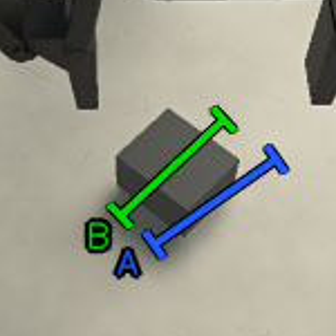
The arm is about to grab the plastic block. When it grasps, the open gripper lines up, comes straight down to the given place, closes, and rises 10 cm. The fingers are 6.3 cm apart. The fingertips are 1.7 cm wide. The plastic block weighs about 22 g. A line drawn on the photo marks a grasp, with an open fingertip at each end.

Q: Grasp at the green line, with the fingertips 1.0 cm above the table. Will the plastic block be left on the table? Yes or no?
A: No
